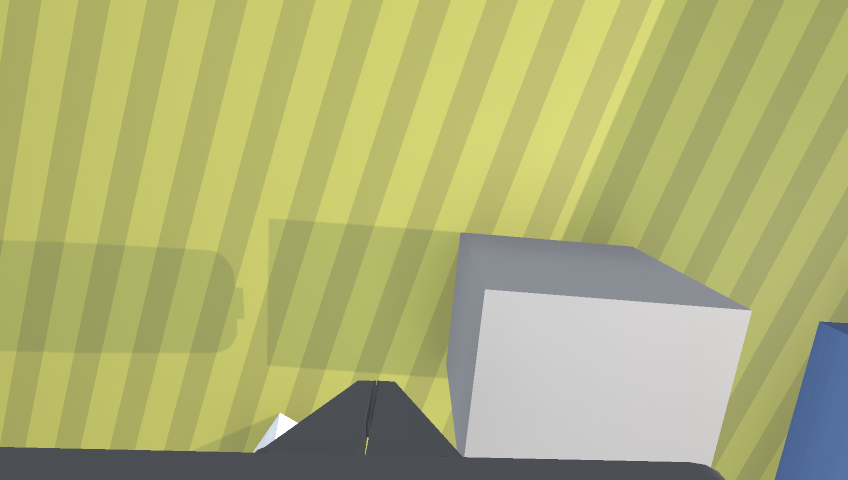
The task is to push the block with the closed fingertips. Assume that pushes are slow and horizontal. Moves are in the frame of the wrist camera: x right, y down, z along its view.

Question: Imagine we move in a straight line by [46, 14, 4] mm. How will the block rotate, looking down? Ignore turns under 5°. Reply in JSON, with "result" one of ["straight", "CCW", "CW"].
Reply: {"result": "CCW"}

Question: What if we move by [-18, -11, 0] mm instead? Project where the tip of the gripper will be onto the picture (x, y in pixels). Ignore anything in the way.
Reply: [318, 351]

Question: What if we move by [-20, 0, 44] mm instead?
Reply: [339, 352]

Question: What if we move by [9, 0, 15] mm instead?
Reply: [406, 373]

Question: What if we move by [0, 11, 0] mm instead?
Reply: [376, 423]

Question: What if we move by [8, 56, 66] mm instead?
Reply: [408, 465]

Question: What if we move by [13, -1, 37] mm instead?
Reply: [420, 354]

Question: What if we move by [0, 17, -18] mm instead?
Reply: [369, 470]
